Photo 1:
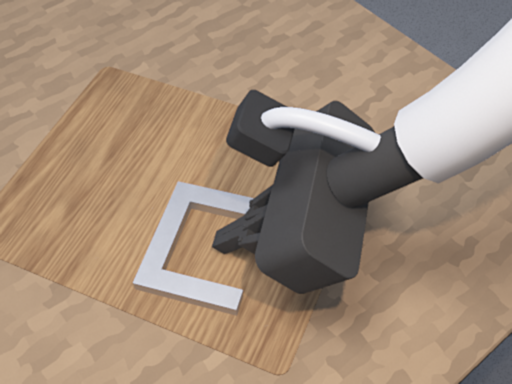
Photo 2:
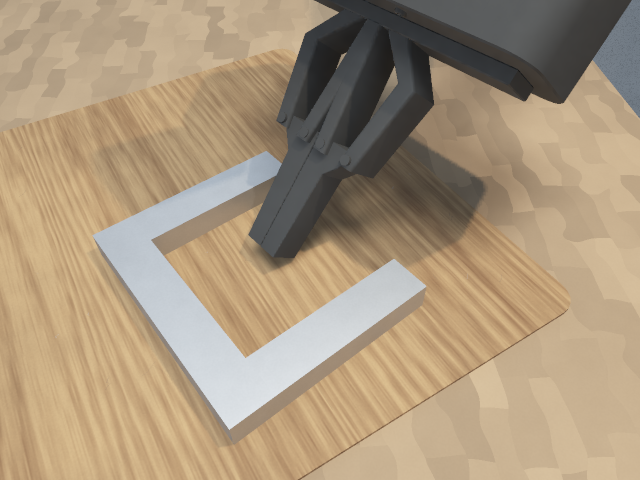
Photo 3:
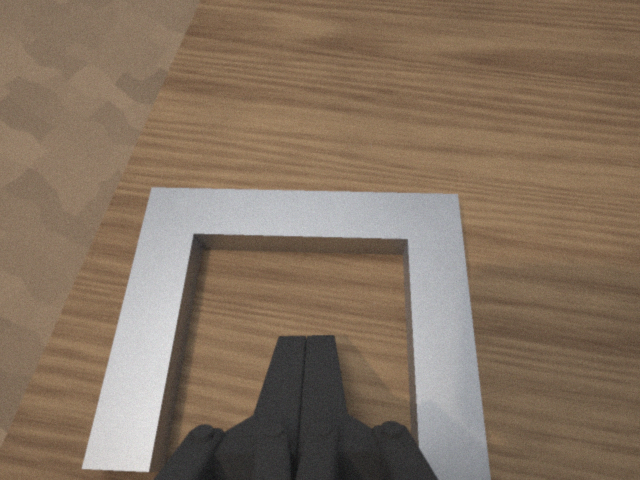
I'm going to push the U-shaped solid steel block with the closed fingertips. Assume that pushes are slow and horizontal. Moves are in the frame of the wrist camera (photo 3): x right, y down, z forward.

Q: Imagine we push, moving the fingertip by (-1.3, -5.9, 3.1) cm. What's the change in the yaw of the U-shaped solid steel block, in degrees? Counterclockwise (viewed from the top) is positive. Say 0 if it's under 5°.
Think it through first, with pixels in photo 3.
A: The push goes from (307, 357) to (278, 191).
In photo 3, it goes mostly up.
The center of mass is at (297, 289).
The push's line passes through the center of mass.
Pushing up, through the center of mass, slides it with almost no turn.
Answer: 0
